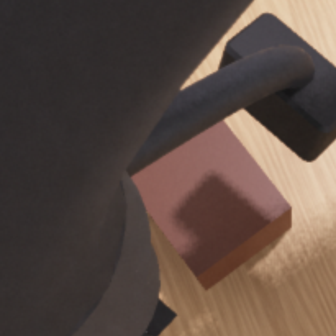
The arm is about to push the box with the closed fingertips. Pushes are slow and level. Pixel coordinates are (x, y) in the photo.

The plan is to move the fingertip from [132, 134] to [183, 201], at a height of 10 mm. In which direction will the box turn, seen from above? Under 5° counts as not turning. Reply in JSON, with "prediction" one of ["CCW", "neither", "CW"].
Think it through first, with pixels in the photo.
In the photo, it goes mostly down.
The center of mass is at [209, 201]. Projected to the push's height, it's at [211, 207].
The push's line passes left of the center of mass.
Pushing down, left of the center of mass, turns it counterclockwise.
Answer: {"prediction": "CCW"}
